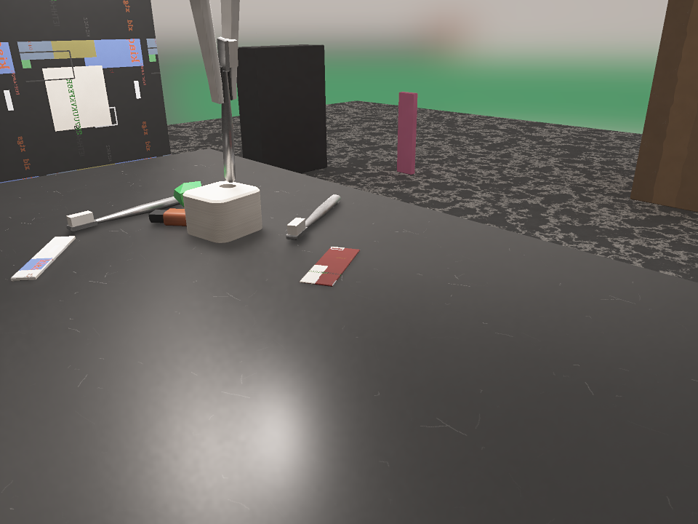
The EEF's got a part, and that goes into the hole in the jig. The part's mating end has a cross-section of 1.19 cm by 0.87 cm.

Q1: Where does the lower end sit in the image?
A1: [230, 181]
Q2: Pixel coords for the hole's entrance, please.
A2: [227, 186]
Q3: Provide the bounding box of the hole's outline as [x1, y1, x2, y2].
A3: [219, 183, 236, 188]
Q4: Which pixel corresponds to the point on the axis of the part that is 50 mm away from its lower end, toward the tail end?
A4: [227, 130]
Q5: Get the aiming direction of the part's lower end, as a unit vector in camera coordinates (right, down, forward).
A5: [-0.06, 0.83, 0.56]
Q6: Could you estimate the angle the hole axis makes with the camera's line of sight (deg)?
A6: 75.3°
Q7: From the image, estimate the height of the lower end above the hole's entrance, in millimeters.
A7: 3 mm
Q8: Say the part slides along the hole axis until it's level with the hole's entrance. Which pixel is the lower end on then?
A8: [230, 184]
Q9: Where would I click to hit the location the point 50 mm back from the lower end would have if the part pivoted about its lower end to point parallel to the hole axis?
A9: [225, 127]
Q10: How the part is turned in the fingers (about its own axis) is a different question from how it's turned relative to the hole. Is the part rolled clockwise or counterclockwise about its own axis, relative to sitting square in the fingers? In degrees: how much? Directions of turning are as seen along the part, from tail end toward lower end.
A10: Can't tell exactly from this view: probably between 38.0° clockwise and 1.0° clockwise. I'd look again from closer, or from another side.
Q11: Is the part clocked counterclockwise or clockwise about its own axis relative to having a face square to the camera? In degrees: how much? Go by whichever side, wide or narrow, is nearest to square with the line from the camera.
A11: Unclear from this view: probably between 9.0° counterclockwise and 46.0° counterclockwise. A closer look or another angle would help.
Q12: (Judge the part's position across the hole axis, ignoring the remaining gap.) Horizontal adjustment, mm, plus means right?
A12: -3 mm
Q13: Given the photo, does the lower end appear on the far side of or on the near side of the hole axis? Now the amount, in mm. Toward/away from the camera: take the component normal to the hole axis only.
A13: Unclear from this view: probably between 0 mm and 15 mm to the far side. I'd look again from closer, or from another side.
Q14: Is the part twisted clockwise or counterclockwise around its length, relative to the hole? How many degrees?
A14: Unclear from this view: somewhere between 27.0° clockwise and 10.0° counterclockwise. A closer look or another angle would help.
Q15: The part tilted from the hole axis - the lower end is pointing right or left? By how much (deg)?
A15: left, 2.0°
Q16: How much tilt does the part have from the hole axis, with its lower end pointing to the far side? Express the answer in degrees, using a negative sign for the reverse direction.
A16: 12.1
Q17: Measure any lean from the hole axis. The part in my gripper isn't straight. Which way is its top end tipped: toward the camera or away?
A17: Toward the camera.
